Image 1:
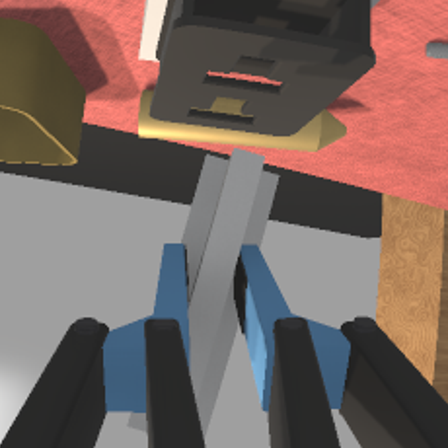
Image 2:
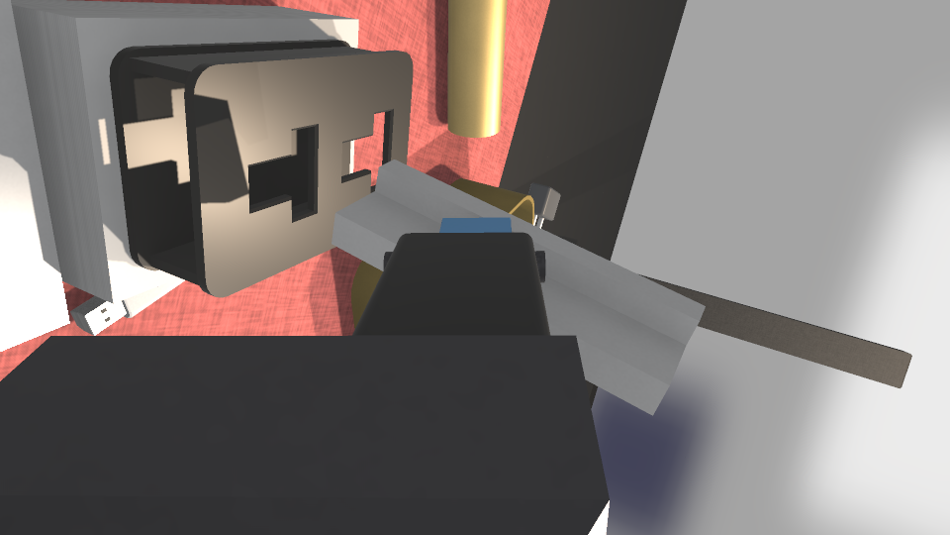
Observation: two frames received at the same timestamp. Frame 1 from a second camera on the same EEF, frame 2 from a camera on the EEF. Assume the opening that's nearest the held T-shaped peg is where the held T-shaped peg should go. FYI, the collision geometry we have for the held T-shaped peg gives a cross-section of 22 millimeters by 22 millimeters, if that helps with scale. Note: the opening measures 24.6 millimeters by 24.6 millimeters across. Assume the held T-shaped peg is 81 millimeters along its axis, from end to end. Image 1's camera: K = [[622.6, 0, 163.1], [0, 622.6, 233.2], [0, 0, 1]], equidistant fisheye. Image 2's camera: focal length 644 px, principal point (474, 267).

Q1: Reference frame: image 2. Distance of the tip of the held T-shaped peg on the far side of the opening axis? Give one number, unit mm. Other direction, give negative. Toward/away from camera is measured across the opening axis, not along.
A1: -3.4
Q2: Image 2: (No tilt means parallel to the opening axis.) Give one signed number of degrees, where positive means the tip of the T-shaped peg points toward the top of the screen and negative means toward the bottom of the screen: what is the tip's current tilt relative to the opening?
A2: 9
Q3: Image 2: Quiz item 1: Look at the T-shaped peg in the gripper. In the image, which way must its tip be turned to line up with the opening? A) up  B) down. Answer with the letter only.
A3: B
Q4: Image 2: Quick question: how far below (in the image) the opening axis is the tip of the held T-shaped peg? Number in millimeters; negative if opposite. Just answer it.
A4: 2.5
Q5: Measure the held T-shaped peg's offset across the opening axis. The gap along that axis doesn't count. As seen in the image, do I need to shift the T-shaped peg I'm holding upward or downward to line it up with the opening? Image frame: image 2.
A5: upward
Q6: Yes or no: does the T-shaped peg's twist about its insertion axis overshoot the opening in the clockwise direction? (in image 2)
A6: No
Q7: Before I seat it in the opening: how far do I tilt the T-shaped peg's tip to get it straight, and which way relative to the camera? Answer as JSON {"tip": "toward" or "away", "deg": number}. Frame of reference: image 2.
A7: {"tip": "away", "deg": 5}
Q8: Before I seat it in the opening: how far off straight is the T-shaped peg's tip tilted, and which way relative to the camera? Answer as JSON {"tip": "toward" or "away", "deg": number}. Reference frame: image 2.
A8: {"tip": "toward", "deg": 5}
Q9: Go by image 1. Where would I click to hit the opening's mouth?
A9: (250, 74)
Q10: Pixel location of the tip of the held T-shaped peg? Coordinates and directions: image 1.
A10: (244, 161)
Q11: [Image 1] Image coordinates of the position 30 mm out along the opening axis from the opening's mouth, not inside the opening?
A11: (244, 171)
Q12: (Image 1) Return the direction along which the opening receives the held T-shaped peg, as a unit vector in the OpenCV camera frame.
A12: [0.10, -0.99, 0.11]
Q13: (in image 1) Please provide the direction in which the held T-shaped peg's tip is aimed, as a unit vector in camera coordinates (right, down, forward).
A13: [0.28, -0.95, 0.11]
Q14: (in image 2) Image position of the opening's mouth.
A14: (285, 179)
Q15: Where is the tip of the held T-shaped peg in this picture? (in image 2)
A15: (362, 212)
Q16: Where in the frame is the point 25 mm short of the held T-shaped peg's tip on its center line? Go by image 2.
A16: (448, 256)
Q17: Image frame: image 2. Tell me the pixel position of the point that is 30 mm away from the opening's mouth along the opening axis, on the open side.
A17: (379, 206)
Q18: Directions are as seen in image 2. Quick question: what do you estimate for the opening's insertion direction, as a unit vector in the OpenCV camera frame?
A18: [-0.88, -0.28, 0.38]
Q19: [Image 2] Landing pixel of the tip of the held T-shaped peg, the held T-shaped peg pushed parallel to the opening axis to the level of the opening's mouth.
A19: (274, 185)
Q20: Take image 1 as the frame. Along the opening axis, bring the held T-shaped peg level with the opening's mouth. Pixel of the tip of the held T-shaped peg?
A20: (251, 69)
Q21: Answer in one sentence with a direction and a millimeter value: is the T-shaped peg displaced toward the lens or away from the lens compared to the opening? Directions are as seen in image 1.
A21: It is displaced 4.2 mm toward the lens.
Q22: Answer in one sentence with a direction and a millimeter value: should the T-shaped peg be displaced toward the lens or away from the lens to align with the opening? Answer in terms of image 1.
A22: It should be displaced 4.2 mm away from the lens.
